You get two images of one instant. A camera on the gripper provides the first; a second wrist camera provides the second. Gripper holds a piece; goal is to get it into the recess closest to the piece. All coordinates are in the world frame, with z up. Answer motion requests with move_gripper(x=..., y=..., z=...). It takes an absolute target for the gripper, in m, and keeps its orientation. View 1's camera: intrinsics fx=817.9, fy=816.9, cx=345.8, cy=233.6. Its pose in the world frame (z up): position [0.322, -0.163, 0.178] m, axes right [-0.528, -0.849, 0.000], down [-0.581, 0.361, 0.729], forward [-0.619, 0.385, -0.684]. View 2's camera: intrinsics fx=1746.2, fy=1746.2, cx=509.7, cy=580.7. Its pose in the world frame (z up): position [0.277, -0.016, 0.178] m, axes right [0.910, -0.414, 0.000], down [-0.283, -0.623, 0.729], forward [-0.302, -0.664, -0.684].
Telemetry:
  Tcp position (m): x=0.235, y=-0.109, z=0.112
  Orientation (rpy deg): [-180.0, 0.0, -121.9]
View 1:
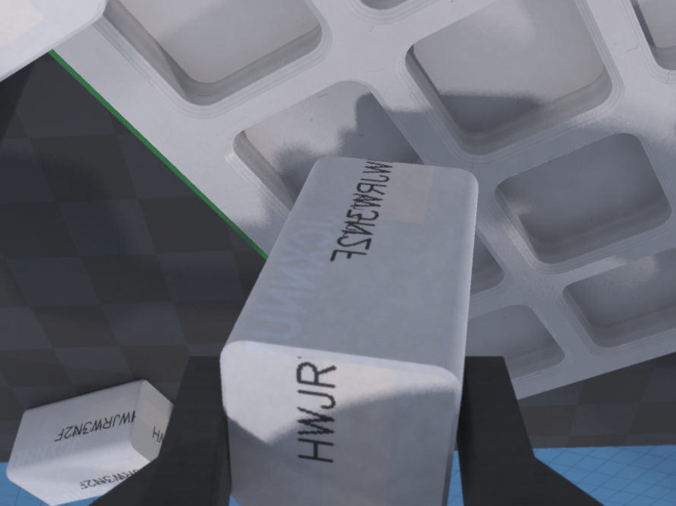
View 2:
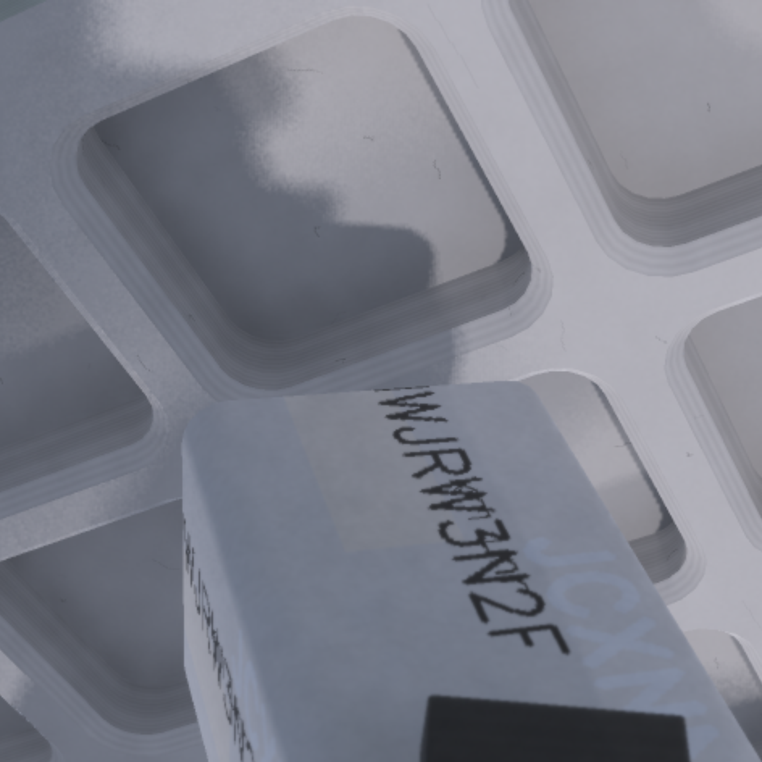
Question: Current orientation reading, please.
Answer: [-180.0, 0.0, -121.9]
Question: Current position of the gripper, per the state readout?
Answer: x=0.235, y=-0.109, z=0.112
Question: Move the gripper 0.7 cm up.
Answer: move_gripper(x=0.235, y=-0.109, z=0.119)
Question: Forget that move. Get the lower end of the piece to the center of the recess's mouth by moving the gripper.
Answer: move_gripper(x=0.235, y=-0.095, z=0.085)
